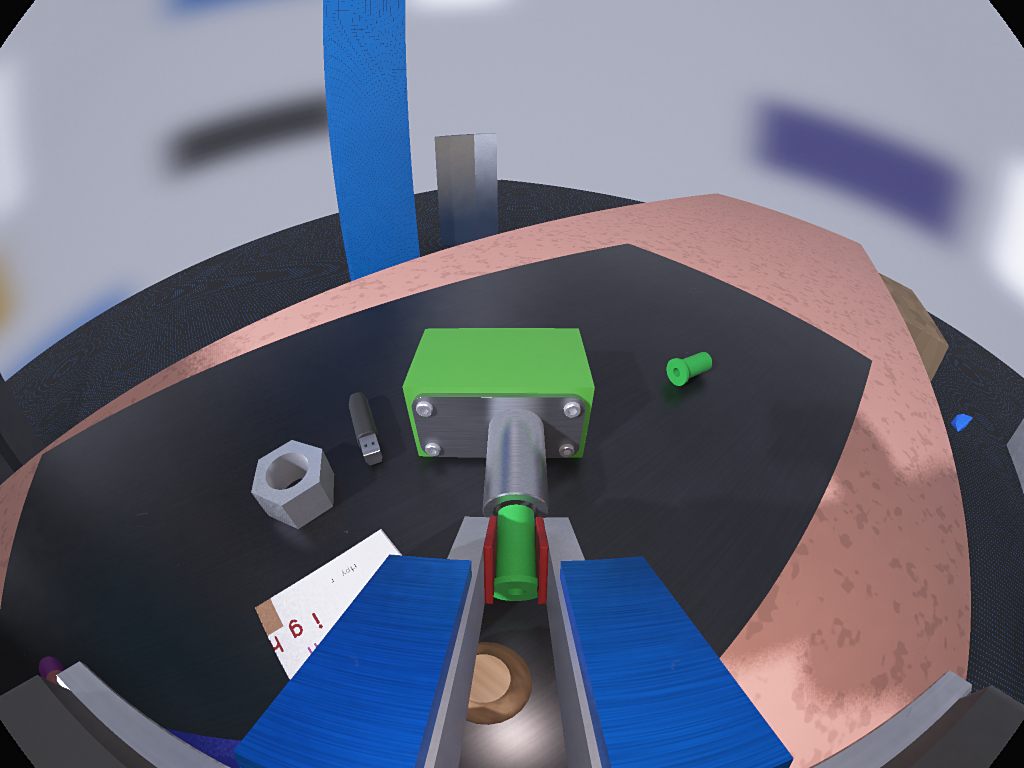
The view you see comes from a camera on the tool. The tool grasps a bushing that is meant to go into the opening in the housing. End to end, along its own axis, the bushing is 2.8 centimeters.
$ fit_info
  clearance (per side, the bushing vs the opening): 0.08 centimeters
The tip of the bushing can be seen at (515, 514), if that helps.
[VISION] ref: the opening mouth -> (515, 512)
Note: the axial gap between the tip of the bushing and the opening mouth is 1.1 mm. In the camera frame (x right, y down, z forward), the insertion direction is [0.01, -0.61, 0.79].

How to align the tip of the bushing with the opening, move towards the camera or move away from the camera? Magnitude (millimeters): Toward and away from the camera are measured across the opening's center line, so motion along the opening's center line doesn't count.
0 mm
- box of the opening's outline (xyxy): [495, 501, 536, 523]
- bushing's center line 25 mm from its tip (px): (516, 584)
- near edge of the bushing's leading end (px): (515, 504)
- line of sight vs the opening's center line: 57 degrees
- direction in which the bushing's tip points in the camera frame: [0.00, -0.61, 0.80]
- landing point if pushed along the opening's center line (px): (515, 512)
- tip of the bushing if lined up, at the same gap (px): (515, 515)
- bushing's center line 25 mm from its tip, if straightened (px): (515, 584)
